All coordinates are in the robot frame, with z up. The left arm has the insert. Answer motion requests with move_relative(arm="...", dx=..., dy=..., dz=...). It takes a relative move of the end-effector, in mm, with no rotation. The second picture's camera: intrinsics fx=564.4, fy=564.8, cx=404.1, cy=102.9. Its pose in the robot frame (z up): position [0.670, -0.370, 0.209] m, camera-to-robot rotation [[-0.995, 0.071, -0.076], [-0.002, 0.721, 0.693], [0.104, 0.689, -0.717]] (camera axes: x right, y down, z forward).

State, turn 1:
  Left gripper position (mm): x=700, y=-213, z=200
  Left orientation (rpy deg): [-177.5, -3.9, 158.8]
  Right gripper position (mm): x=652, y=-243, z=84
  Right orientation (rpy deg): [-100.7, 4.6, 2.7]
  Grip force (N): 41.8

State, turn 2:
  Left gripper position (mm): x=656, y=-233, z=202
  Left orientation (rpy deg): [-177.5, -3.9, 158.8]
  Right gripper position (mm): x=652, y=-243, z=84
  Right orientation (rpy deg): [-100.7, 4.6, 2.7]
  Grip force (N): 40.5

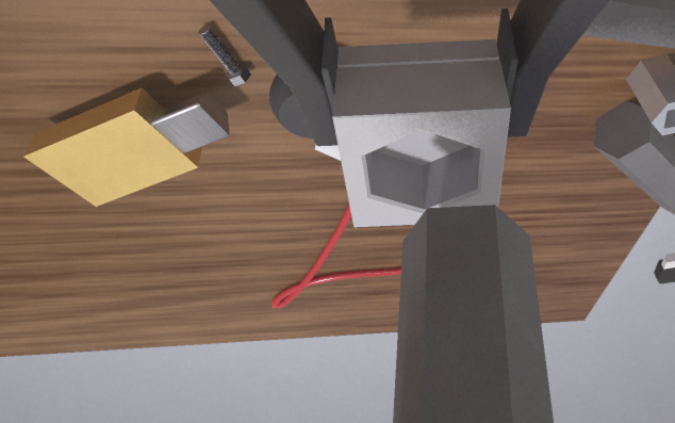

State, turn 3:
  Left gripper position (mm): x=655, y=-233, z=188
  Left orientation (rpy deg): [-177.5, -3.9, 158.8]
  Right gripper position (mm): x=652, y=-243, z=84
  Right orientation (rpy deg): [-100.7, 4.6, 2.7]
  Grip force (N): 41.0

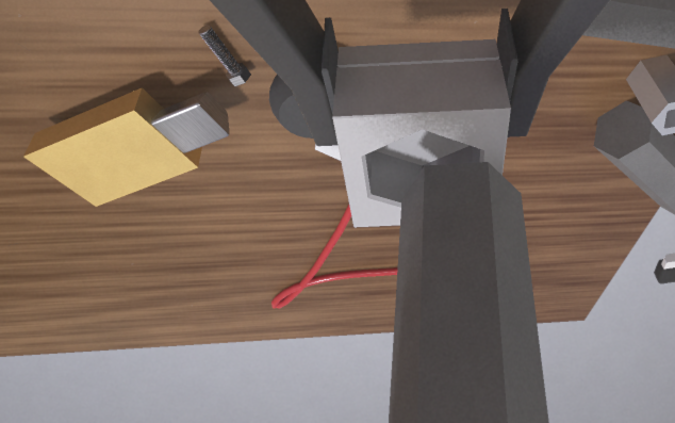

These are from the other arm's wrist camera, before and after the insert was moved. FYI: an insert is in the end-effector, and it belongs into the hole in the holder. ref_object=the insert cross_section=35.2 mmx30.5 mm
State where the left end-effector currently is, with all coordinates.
x=655, y=-233, z=188
